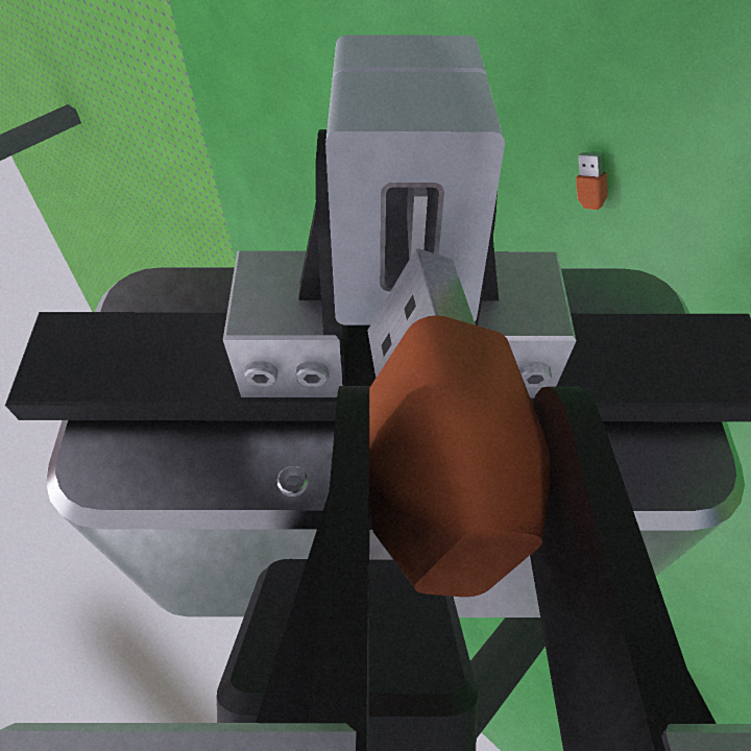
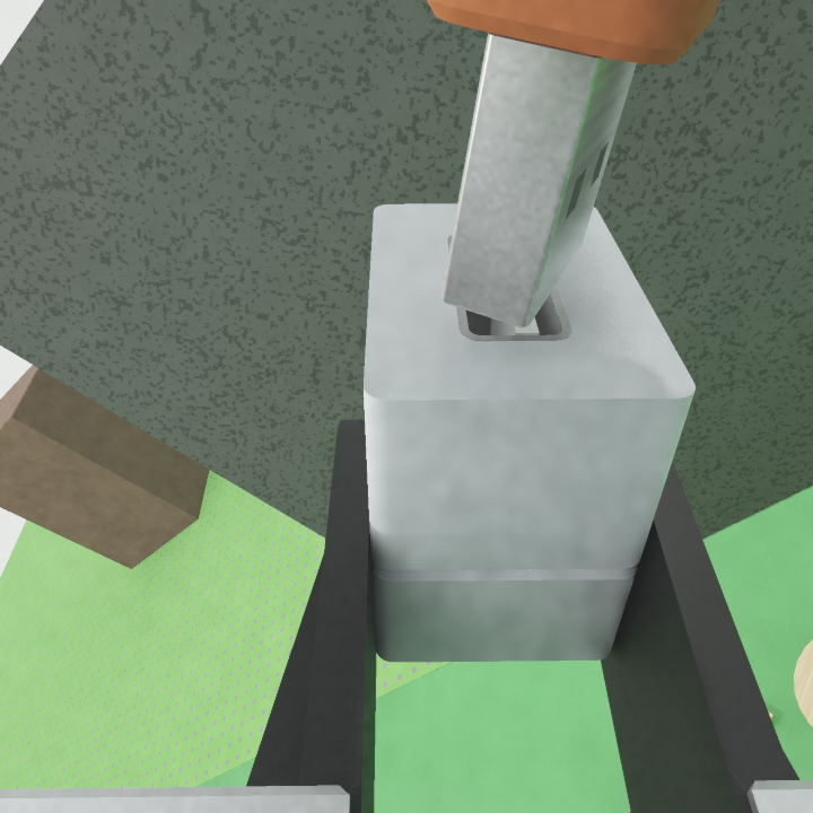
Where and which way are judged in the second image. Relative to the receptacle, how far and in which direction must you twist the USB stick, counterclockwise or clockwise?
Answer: Twist it 25° counterclockwise.

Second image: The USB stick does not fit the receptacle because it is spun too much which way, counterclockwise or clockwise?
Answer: clockwise

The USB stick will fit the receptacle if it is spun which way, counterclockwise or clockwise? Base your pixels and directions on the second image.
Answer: counterclockwise

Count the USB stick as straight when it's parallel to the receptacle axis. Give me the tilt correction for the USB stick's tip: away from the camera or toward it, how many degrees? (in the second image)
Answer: Away from the camera, 2°

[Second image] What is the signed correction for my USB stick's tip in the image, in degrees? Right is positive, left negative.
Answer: 7°

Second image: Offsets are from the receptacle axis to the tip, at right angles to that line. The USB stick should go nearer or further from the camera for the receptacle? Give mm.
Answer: Further, 4.8 mm.

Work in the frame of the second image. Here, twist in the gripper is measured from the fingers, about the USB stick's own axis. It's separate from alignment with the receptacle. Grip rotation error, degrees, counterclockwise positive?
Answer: -25°

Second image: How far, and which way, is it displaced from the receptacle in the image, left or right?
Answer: 0.8 mm right

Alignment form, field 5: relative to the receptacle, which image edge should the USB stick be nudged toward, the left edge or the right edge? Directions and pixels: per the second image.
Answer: Left edge

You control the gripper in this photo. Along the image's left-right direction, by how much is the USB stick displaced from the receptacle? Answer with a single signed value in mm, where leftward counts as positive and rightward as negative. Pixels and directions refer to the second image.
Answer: -0.8 mm
